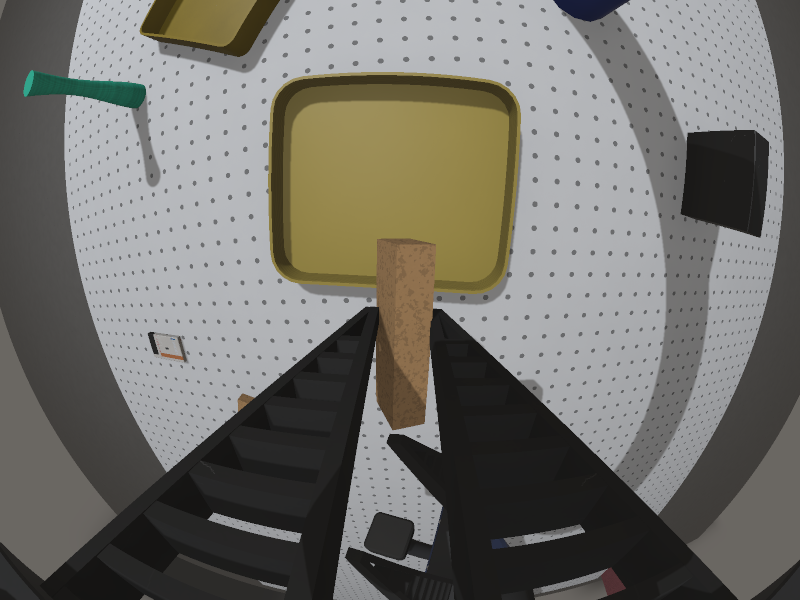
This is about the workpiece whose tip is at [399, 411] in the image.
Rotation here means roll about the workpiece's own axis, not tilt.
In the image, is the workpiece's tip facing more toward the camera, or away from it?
Away

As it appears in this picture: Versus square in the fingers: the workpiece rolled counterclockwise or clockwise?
Counterclockwise

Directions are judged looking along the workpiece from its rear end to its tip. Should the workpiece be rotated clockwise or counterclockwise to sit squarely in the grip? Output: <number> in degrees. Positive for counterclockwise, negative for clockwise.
-21
